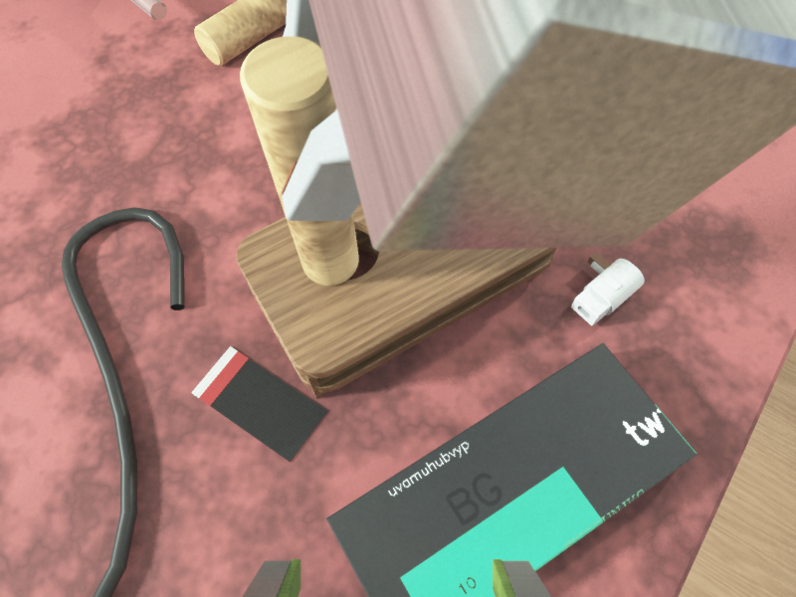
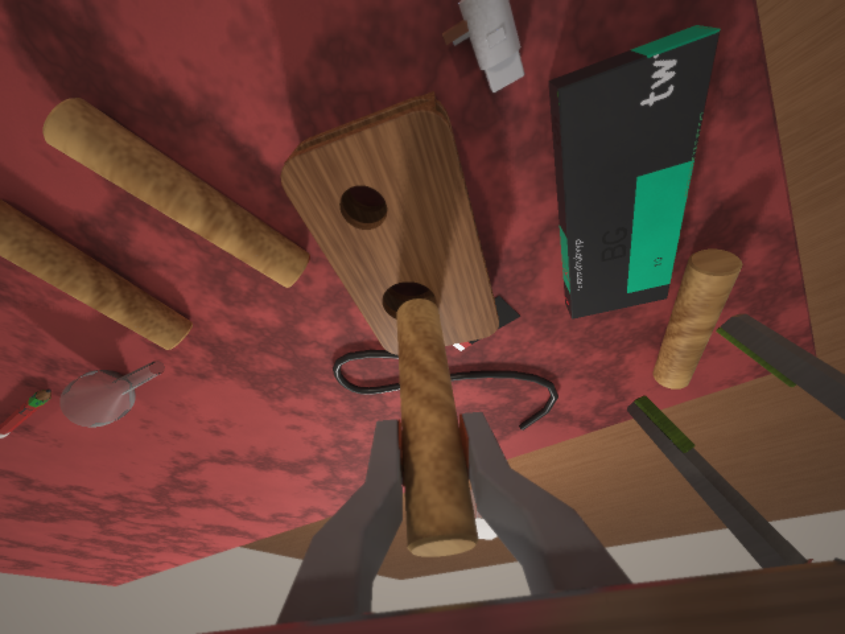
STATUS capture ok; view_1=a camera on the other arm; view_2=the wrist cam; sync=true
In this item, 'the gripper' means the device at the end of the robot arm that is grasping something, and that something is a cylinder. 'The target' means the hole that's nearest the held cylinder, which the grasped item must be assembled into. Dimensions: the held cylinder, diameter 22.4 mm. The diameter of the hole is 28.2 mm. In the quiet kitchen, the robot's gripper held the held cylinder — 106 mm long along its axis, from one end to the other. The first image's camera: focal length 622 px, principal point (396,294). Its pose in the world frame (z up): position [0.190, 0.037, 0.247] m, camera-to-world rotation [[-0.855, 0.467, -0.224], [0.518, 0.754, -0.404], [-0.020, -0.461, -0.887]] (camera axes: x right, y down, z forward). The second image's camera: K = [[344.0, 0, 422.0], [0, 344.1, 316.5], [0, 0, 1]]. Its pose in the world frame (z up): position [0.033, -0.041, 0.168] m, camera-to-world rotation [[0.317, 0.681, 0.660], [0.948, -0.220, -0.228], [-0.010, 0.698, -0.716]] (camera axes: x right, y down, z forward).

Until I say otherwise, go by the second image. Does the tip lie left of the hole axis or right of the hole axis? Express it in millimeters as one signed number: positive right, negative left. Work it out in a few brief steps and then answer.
Tip at (417,313), hole at (409,302)
Gap along the axis ≈ 1.1 mm
Pushed straight in, it lands at (417,311)
Its miss has a component of 8.9 px right
Scale that way ≈ 1.9 px/mm
Offset = 8.9 / 1.9 = 4.7 mm
Answer: 4.7
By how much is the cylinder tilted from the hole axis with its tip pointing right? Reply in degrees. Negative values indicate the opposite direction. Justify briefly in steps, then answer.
Tip at (417,313)
50 mm back along its center line: (426,393)
If it were straight, that would be at (415,394)
The difference has a component of 11.3 px right
At about 2.35 px/mm, that's 11.3 / 2.35 = 4.8 mm
Its rear end leans asin(4.8 / 50) = 6° that way, so its tip points left
Answer: -6
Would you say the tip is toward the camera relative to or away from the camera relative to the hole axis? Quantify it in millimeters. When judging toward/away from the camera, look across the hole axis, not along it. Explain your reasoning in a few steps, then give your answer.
The second image: tip at (417,313), hole at (409,302)
The first image: tip at (330,260), hole at (344,249)
Let g be the gap along the axis, d the offset away from the second image's camera, and s the offset to the right in the second image
s ≈ 4.7 mm
In the second image it looks 5.1 mm out along the axis: 0.67 g + 0.74 d - 0.01 s = 5.1
In the first image it looks -6.0 mm across the axis (right is positive): -1.0 d - 0.02 s = -6.0
Solving: g = 1.2 mm, d = 5.9 mm
Answer: away, 5.9 mm
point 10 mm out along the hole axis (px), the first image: (341,236)
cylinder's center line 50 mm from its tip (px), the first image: (315,194)
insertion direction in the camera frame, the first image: [0.02, 0.46, 0.89]
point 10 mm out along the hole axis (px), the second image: (408,316)
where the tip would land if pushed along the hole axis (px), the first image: (330,262)
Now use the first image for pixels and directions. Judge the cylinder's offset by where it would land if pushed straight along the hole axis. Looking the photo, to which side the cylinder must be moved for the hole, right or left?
Right
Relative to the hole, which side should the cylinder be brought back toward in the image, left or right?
Right
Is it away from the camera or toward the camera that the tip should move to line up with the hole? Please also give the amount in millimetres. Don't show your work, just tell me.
away, 4.4 mm
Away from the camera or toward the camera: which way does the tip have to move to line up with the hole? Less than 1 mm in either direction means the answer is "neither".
away
